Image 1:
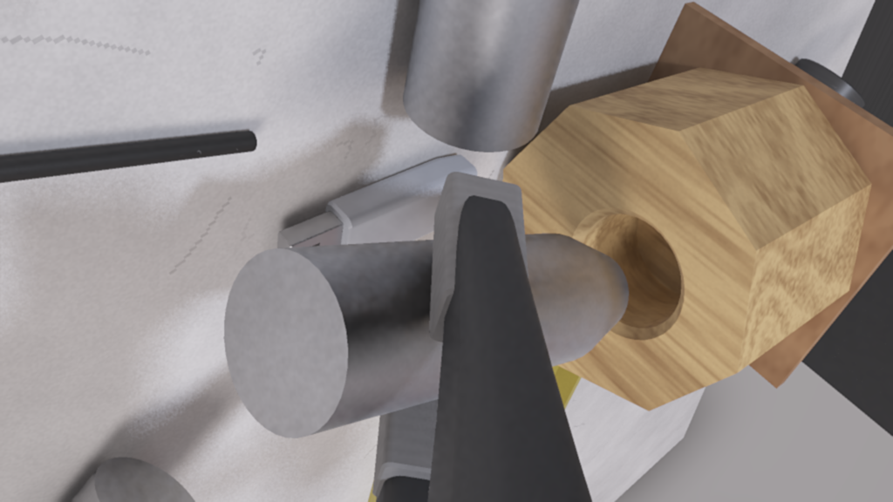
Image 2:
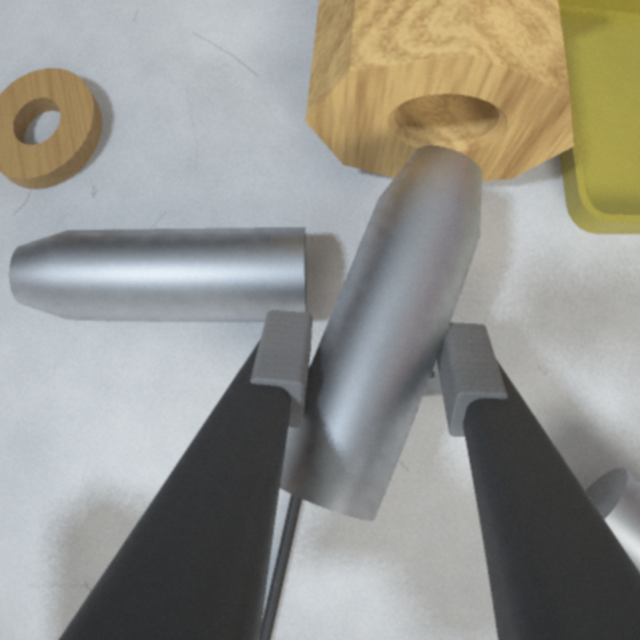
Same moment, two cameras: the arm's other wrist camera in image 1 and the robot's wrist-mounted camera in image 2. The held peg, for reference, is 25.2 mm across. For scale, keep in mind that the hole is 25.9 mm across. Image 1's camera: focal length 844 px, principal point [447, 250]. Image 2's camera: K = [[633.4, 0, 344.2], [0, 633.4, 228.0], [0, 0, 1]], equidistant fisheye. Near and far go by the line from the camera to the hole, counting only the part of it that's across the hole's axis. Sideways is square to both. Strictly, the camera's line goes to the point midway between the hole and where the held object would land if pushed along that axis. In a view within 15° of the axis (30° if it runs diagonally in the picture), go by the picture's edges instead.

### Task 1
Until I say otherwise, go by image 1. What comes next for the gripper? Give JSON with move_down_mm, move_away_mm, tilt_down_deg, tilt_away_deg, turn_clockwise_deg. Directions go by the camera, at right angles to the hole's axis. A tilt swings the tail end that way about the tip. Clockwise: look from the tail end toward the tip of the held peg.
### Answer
{"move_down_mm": 0.0, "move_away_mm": -0.4, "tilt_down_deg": 9, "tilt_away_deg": 15, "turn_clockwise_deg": 0}
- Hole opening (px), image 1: [623, 274]
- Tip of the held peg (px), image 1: [591, 291]
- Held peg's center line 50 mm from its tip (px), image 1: [435, 317]
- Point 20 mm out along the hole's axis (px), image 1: [563, 305]
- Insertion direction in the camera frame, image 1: [0.73, -0.29, 0.62]
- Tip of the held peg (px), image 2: [448, 164]
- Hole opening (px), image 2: [447, 125]
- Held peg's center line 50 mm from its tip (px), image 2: [373, 362]
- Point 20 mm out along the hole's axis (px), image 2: [446, 201]
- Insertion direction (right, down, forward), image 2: [0.07, -0.95, 0.32]
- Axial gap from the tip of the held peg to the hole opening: 11 mm
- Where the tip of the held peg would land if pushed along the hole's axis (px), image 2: [448, 125]
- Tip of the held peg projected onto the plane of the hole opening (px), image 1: [622, 275]
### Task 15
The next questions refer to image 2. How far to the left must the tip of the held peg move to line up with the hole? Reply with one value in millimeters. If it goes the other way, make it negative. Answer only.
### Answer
0
